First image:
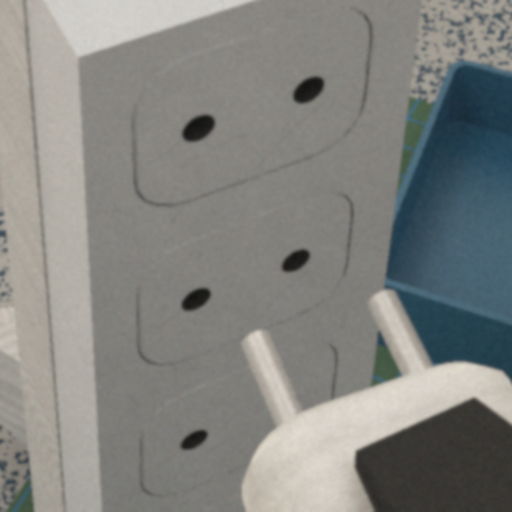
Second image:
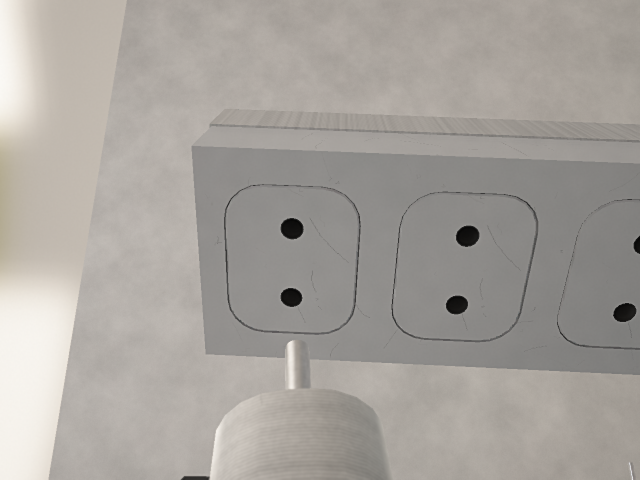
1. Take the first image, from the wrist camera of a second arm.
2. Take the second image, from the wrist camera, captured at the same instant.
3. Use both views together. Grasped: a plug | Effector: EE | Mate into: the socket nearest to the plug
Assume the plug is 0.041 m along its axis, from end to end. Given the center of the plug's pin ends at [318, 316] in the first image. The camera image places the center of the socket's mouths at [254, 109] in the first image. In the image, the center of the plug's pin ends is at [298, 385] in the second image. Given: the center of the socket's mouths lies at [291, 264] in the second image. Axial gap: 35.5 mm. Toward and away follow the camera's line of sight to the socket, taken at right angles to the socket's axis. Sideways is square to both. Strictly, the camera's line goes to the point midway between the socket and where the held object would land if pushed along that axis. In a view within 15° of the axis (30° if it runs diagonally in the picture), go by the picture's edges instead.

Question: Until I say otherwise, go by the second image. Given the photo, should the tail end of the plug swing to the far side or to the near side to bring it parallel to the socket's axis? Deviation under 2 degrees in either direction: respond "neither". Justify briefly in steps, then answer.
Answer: Tip at [298, 385]
20 mm back along its center line: [301, 475]
If it were straight, that would be at [288, 467]
The difference has a component of 7.6 px to the far side
At about 4.6 px/mm, that's 7.6 / 4.6 = 1.7 mm
Its tail end leans asin(1.7 / 20) = 5° that way, so its tip points to the near side
Answer: near side
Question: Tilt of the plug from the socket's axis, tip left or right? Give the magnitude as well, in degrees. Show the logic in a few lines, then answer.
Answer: Tip at [298, 385]
20 mm back along its center line: [301, 475]
If it were straight, that would be at [288, 467]
The difference has a component of 13.7 px right
At about 6.24 px/mm, that's 13.7 / 6.24 = 2.2 mm
Its tail end leans asin(2.2 / 20) = 6° that way, so its tip points left
Answer: left, 6 degrees
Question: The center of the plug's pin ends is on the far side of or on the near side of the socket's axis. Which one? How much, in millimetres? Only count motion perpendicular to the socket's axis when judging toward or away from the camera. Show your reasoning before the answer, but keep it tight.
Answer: The second image: tip at [298, 385], socket at [291, 264]
The first image: tip at [318, 316], socket at [254, 109]
Let g be the gap along the axis, d the offset away from the second image's camera, and s the offset to the right in the second image
s ≈ 5.3 mm
In the second image it looks 22.7 mm out along the axis: 0.46 g + 0.89 d - 0.04 s = 22.7
In the first image it looks 28.6 mm out along the axis: 0.8 g - 0.32 d + 0.52 s = 28.6
Solving: g = 35.3 mm, d = 7.5 mm
Answer: far side, 7.5 mm
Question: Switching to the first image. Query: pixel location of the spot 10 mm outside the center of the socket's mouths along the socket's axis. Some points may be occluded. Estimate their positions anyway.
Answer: [284, 152]
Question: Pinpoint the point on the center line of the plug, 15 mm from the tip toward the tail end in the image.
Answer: [361, 409]
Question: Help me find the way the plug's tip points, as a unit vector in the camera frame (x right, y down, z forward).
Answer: [-0.35, -0.69, 0.63]
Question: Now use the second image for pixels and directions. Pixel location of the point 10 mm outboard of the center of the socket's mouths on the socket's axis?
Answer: [288, 283]
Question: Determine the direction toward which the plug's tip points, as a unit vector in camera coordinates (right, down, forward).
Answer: [-0.06, -0.49, 0.87]
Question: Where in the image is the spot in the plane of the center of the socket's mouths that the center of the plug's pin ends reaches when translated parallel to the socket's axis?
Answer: [308, 293]
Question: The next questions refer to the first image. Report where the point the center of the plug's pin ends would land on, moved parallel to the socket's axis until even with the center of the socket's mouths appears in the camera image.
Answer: [206, 144]
